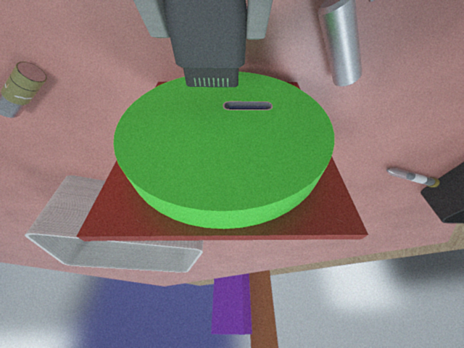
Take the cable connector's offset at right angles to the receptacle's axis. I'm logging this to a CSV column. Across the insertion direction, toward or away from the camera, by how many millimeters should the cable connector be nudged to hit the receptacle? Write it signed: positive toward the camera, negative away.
-2.1
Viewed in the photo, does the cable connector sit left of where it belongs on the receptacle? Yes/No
Yes
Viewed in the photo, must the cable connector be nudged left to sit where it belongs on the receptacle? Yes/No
No
